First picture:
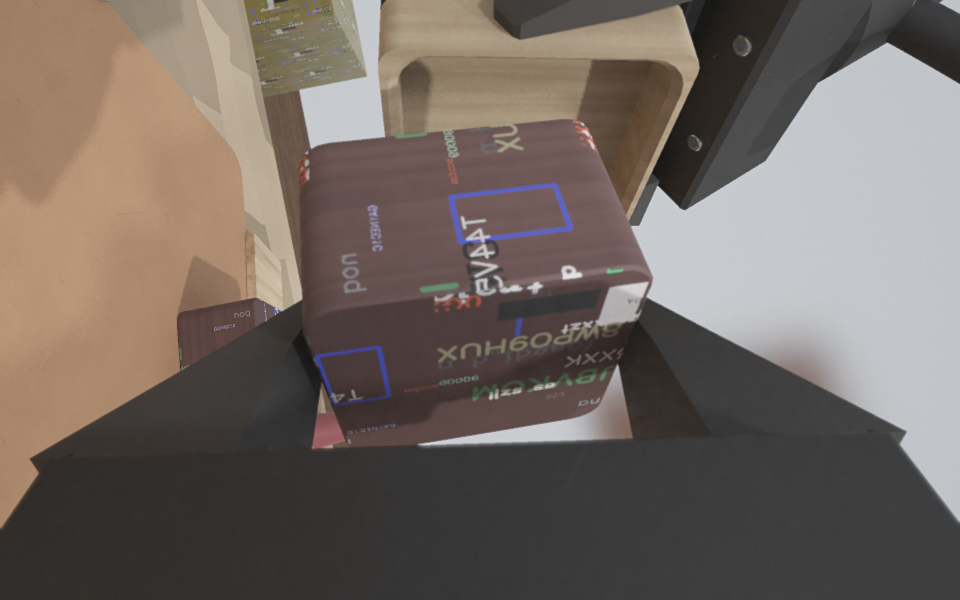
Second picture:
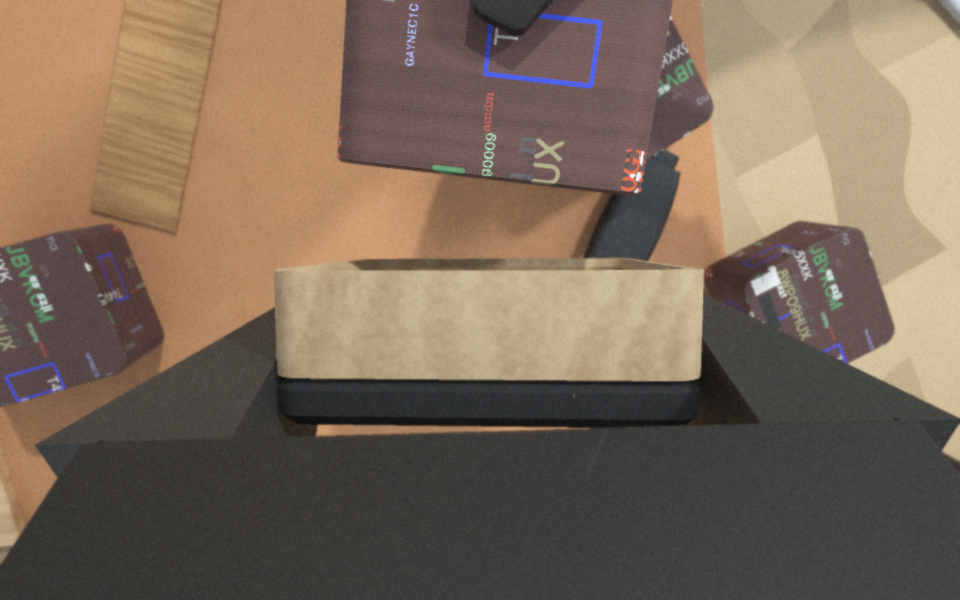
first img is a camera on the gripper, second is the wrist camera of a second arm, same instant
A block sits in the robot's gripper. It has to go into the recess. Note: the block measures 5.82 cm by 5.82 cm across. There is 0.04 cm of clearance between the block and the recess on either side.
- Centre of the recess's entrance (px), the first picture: (523, 163)
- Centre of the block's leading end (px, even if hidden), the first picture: (449, 231)
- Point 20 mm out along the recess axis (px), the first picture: (531, 231)
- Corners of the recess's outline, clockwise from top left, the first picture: (394, 63), (683, 67), (611, 232), (407, 233)
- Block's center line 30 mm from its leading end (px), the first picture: (473, 342)
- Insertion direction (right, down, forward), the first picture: [-0.05, -0.88, 0.47]
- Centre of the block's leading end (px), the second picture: (490, 175)
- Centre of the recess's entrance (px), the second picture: (491, 263)
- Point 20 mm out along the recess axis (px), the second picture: (490, 161)
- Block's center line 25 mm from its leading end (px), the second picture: (503, 59)
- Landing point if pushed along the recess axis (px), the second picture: (490, 260)
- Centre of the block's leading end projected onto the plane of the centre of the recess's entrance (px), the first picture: (447, 165)

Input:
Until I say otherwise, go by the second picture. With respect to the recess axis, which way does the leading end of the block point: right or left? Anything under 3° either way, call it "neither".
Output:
Left

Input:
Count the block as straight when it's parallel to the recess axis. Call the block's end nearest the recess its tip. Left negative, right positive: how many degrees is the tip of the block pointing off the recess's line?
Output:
-6.7°

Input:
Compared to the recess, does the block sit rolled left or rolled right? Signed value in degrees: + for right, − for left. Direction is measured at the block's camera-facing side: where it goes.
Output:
1.1

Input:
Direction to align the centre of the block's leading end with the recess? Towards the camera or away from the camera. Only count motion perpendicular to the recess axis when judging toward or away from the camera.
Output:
Towards

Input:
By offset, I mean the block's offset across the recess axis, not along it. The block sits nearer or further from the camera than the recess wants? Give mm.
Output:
Further, 18.6 mm.

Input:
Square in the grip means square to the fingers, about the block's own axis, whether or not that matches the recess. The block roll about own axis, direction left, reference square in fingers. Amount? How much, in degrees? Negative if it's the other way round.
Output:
1.4

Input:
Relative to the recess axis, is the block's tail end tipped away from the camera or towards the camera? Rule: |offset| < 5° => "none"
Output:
Towards
